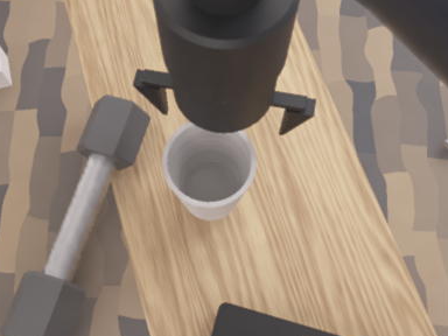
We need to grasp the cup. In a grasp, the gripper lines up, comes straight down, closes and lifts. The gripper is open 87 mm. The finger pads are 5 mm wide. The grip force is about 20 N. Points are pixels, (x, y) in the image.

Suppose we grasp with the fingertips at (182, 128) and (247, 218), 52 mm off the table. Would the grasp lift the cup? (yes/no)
yes
